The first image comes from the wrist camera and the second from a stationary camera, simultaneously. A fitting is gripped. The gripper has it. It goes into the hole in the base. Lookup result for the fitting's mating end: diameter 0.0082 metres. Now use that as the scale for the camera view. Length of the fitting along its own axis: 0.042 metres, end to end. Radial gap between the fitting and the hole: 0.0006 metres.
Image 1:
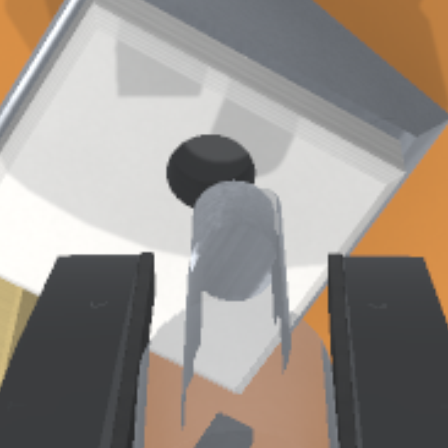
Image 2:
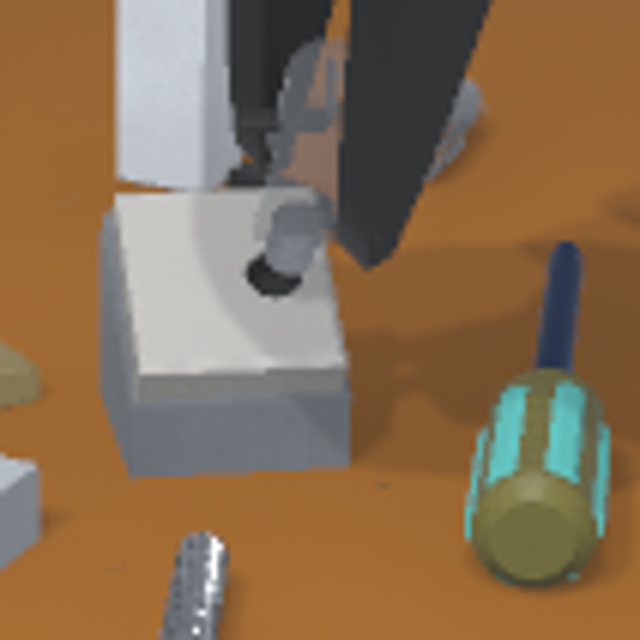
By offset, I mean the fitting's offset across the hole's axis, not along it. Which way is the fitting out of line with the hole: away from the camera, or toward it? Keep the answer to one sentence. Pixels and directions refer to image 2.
It is out of line toward the camera.
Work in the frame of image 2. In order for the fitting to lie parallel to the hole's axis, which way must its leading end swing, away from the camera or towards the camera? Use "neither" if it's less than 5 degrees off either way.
neither
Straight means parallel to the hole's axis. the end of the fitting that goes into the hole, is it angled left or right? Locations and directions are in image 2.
left
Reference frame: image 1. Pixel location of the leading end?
[233, 215]
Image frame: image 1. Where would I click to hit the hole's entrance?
[210, 173]
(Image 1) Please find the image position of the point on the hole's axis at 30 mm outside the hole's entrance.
[198, 362]
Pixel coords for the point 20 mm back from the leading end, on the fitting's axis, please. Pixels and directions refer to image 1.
[235, 335]
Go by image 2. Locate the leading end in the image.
[288, 256]
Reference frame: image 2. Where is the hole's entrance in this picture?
[273, 275]
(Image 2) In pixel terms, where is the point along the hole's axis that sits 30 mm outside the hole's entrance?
[297, 152]
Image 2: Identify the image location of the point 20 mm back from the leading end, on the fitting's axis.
[311, 173]
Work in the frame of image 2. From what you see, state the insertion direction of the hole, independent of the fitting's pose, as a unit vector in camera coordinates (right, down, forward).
[-0.06, 0.52, 0.85]
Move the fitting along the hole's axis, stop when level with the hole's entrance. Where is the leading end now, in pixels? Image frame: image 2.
[282, 285]
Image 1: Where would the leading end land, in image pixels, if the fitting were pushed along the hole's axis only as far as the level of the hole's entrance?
[235, 175]
